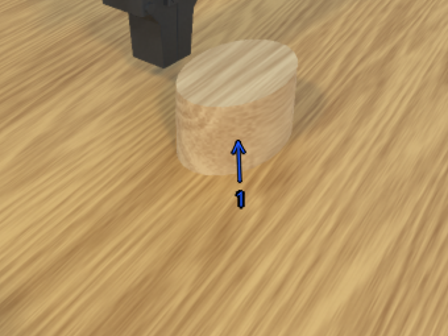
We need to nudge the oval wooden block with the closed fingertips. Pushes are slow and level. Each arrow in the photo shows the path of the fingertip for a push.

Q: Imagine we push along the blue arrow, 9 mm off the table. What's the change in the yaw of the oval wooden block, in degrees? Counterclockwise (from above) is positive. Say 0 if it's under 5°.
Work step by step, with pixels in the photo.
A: The push goes from (239, 181) to (238, 142).
In the photo, it goes mostly up.
The center of mass is at (237, 103). Projected to the push's height, it's at (236, 116).
The push's line passes through the center of mass.
Pushing up, through the center of mass, slides it with almost no turn.
Answer: 0
